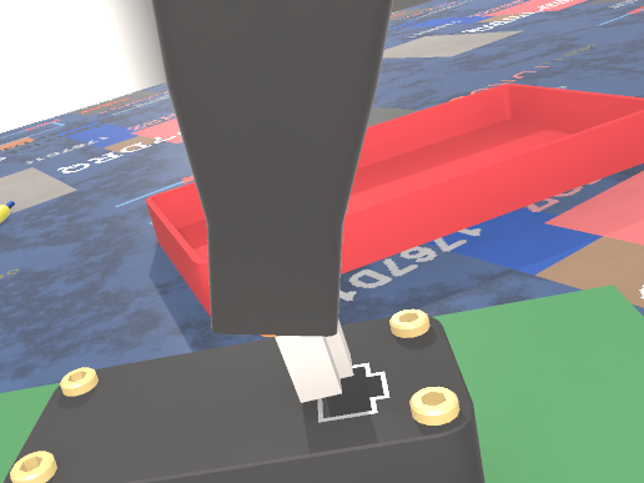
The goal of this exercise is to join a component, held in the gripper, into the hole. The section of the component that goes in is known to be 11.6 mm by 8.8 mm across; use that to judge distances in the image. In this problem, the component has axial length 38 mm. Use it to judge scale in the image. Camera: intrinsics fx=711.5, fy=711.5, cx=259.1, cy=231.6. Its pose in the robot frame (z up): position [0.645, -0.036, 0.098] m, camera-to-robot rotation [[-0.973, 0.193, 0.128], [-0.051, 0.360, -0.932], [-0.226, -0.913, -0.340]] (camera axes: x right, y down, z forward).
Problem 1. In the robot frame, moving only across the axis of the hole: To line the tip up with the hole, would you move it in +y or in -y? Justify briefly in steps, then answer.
Move right ≈ 3.4 mm, along [-1.00, -0.08, 0.00]
Move away from the camera ≈ -4.4 mm, along [0.08, -1.00, 0.00]
y: 3.4 × -0.08 + -4.4 × -1.0 = 4.1 mm
So: +y
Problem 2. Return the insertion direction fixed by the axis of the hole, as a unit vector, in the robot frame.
[0.00, 0.00, -1.00]
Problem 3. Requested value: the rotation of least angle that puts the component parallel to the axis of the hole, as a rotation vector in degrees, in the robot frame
[10, -5, 0]
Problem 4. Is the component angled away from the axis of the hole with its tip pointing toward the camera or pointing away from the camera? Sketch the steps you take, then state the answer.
If it were straight, the component would be seen about 58° from end-on
It's seen about 49° from end-on
Its rear end leans 58 - 49 = 9° toward the camera, so its tip points away from the camera
So: Away
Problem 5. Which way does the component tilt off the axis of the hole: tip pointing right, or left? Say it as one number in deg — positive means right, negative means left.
5
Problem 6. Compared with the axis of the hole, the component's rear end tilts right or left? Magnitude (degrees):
Left, 5°
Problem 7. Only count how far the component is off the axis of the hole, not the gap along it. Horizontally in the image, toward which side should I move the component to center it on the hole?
The right.
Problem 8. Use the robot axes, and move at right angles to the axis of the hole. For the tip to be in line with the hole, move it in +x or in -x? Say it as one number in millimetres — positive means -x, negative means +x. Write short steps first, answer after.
Move right ≈ 3.4 mm, along [-1.00, -0.08, 0.00]
Move away from the camera ≈ -4.4 mm, along [0.08, -1.00, 0.00]
x: 3.4 × -1.0 + -4.4 × 0.08 = -3.8 mm
So: 3.8
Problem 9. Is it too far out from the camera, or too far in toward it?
Too far out from the camera, 4.4 mm.
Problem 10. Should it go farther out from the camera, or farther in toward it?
Farther in toward the camera, 4.4 mm.
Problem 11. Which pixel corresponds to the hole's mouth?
(345, 391)
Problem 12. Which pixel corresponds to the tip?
(319, 373)
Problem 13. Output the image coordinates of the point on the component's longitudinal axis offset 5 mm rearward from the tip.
(310, 350)
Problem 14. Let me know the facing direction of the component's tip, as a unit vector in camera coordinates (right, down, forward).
[0.31, 0.82, 0.48]
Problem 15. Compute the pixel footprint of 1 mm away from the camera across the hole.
3.6
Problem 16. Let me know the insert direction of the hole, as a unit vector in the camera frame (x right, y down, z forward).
[0.23, 0.91, 0.34]
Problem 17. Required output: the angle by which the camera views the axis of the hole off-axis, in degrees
56°
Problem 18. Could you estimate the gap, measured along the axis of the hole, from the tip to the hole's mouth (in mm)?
1.3 mm
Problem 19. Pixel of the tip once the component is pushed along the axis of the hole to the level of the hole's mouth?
(320, 380)
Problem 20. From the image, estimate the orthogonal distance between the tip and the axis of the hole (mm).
5.5 mm
